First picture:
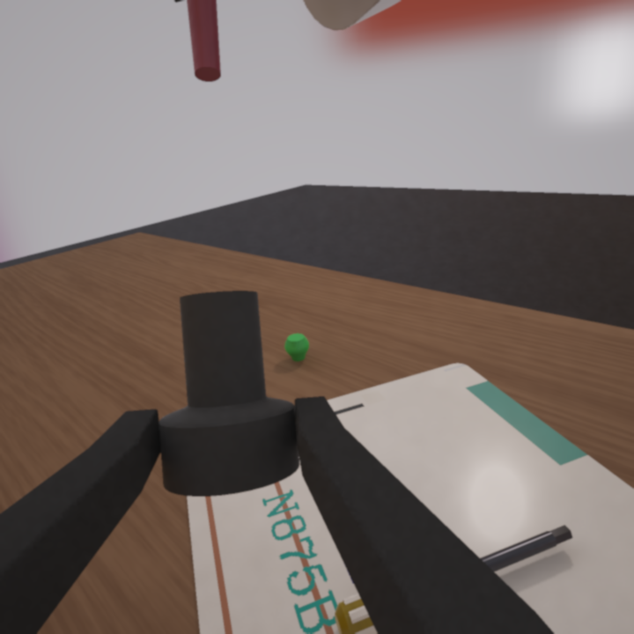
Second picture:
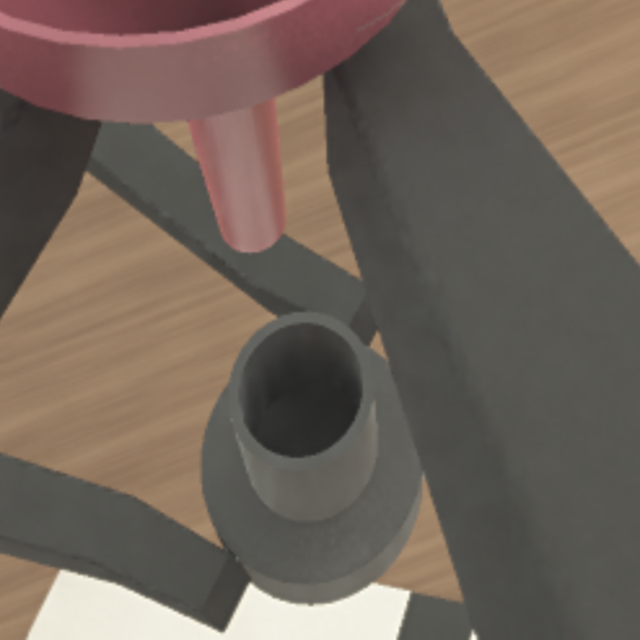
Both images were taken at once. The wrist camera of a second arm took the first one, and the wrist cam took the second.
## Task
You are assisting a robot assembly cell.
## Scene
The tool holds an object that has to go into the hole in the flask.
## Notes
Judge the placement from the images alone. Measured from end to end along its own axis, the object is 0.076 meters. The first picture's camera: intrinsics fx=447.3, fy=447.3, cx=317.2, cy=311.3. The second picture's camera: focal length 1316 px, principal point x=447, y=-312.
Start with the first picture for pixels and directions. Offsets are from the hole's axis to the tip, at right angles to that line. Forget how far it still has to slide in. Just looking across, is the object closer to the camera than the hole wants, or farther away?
closer
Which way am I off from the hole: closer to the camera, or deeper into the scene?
Closer to the camera.
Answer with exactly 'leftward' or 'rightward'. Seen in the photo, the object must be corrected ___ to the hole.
leftward
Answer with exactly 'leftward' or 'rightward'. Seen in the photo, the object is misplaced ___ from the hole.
rightward
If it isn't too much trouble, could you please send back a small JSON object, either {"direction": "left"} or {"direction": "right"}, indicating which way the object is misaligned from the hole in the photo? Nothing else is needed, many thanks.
{"direction": "right"}
